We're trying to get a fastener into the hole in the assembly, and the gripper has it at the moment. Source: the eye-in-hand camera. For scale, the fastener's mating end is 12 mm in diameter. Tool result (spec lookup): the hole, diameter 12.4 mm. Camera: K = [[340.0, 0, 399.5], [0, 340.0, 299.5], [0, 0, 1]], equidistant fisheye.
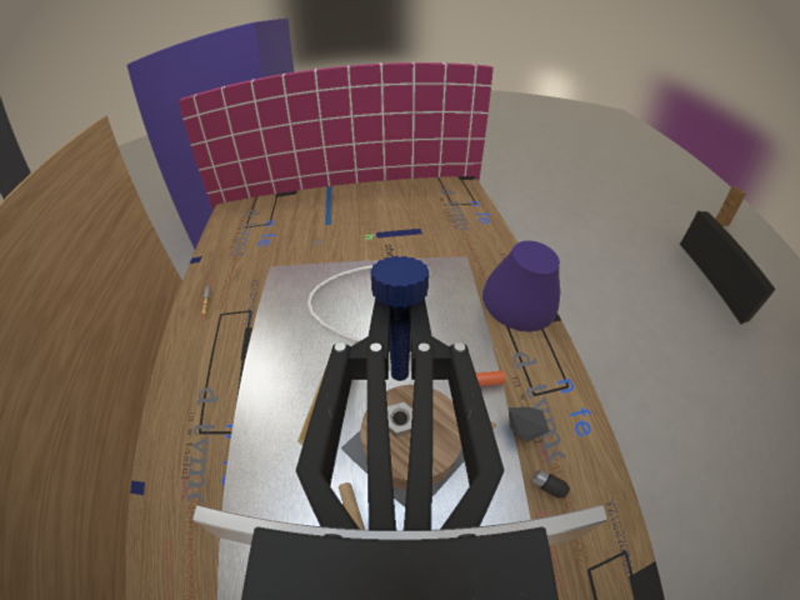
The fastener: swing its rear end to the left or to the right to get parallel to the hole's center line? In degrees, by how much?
0°
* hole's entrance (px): x=400, y=417

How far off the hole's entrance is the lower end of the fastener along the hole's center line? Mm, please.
Unclear at this size: probably 69 to 98 mm. A closer look would settle it.
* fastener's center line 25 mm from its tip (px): x=399, y=346
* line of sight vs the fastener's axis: 41°
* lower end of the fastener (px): x=399, y=374

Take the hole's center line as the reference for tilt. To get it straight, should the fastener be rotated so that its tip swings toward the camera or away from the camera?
Away from the camera

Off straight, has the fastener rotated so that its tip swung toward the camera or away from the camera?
Toward the camera
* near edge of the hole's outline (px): x=400, y=424
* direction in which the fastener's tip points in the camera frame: [0.00, 0.81, 0.59]
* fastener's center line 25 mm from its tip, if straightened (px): x=399, y=353

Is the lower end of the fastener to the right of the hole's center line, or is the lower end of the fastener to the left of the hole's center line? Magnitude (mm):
0 mm
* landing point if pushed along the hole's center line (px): x=400, y=417

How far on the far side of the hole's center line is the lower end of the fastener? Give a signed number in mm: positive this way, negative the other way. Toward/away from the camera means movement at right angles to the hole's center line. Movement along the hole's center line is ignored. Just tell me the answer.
0
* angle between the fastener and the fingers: 90°
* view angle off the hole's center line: 22°
